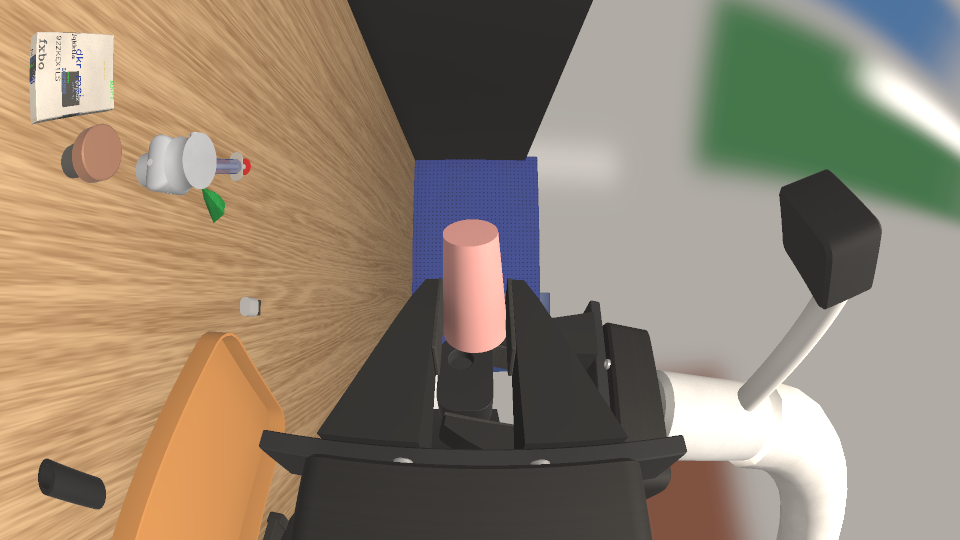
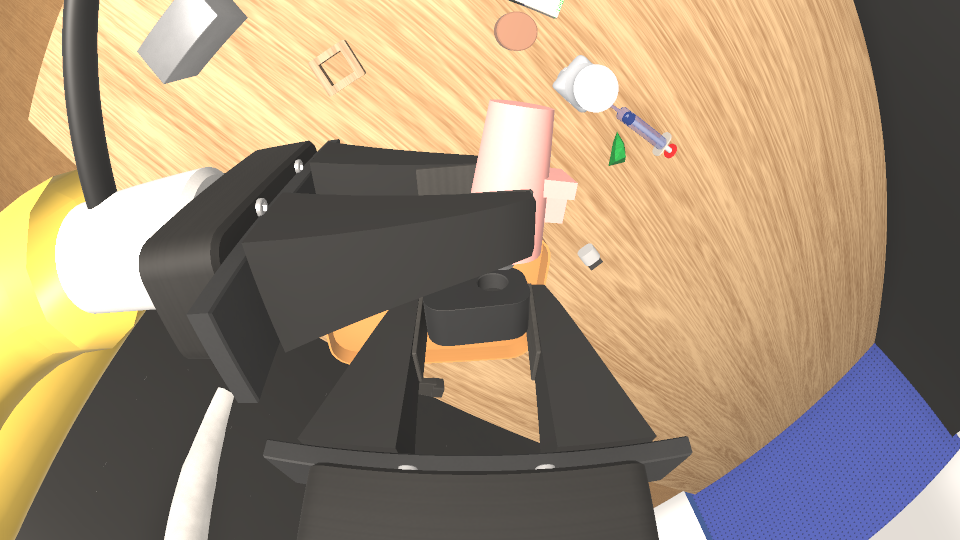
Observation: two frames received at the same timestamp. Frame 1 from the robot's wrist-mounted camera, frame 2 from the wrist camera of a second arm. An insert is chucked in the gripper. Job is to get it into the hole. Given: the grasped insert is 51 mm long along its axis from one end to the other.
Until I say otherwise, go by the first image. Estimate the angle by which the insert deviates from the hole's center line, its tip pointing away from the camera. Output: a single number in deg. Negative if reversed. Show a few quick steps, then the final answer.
Tip at [476, 340]
50 mm back along its center line: [470, 233]
If it were straight, that would be at [476, 246]
The difference has a component of 14.4 px away from the camera
At about 1.95 px/mm, that's 14.4 / 1.95 = 7.4 mm
Its rear end leans asin(7.4 / 50) = 9° that way, so its tip points towards the camera
Final answer: -9
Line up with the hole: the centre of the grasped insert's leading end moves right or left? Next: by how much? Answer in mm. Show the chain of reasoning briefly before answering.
Tip at [476, 340], hole at [460, 359]
Gap along the axis ≈ 12.0 mm
Pushed straight in, it lands at [476, 357]
Its miss has a component of 15.2 px right
Scale that way ≈ 2.32 px/mm
Offset = 15.2 / 2.32 = 6.6 mm
Final answer: Left, 6.6 mm
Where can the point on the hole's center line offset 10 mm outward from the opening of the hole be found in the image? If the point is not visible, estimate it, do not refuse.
[460, 345]
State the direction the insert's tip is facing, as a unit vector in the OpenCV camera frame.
[0.03, 0.82, 0.57]
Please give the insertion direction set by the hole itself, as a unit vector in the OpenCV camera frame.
[-0.01, 0.73, 0.69]
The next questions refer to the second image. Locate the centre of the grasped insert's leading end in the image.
[498, 262]
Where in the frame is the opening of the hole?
[492, 281]
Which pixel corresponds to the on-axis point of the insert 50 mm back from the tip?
[521, 106]
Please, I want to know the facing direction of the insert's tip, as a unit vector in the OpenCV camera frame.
[-0.11, 0.86, 0.49]
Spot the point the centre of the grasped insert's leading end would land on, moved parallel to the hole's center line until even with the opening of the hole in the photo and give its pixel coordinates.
[498, 292]
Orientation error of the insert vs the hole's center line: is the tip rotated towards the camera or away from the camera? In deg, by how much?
Towards, 4°
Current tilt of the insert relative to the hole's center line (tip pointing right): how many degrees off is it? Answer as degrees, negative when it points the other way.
-8
